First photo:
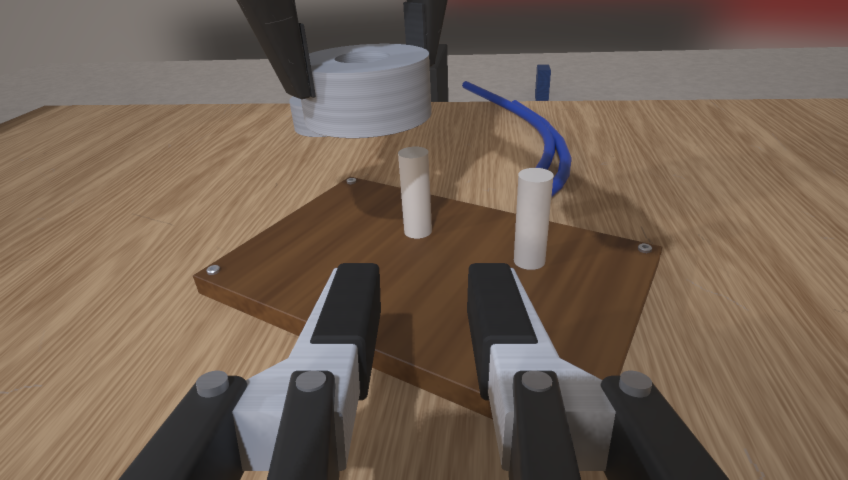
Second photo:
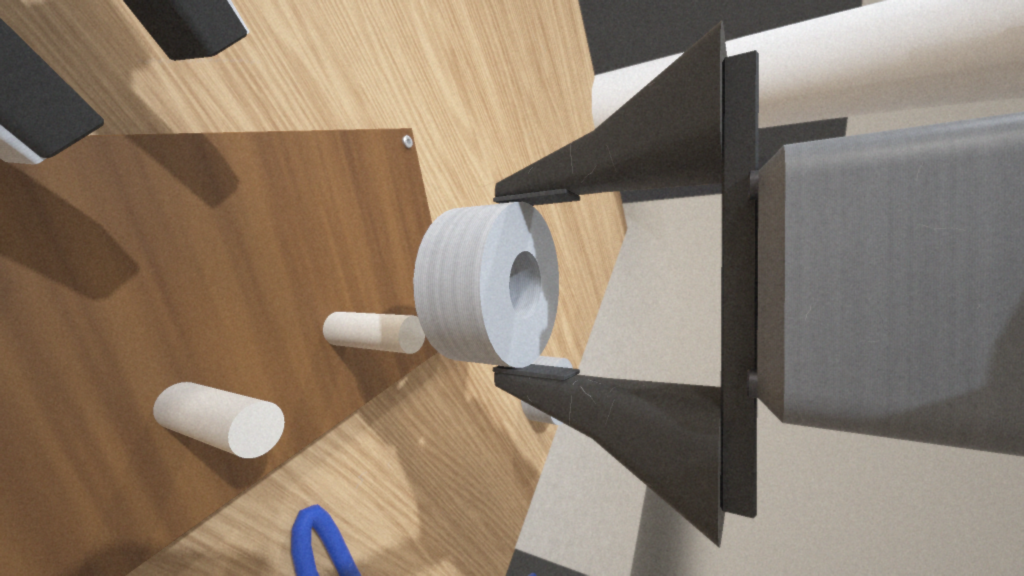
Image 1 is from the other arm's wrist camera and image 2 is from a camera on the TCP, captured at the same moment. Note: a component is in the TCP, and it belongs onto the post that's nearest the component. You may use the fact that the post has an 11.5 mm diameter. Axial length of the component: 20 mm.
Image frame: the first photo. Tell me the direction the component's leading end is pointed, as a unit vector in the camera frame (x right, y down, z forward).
[0.05, 0.85, 0.52]

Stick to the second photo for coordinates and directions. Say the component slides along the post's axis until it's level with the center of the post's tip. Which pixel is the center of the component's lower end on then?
(422, 284)

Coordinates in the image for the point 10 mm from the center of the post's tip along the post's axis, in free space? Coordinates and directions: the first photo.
(411, 126)

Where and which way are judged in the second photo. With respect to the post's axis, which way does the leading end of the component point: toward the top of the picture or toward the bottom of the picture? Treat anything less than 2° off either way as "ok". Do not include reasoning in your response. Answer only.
ok

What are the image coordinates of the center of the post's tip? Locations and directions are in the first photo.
(413, 152)

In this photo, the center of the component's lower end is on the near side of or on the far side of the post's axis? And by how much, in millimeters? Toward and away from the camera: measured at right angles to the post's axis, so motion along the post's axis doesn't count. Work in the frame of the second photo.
far side, 3.3 mm

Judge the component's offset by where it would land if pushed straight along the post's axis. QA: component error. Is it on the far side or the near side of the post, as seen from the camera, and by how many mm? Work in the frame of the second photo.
Far side, 3.3 mm

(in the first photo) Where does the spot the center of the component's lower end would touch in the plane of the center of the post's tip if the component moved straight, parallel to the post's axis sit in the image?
(373, 160)

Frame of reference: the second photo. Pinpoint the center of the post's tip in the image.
(412, 334)

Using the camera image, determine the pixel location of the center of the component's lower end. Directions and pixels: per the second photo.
(465, 284)

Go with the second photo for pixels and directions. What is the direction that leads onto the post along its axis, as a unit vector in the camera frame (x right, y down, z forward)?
[-0.86, 0.00, 0.51]

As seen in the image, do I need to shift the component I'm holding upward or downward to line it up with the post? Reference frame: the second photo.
downward

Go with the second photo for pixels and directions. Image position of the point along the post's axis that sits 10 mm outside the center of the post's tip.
(437, 336)

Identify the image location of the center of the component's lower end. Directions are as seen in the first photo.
(368, 116)

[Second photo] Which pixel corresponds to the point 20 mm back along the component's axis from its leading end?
(526, 284)

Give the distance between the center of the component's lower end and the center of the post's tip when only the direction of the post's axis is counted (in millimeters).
16.7 mm

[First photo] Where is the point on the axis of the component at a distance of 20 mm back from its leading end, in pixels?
(362, 57)
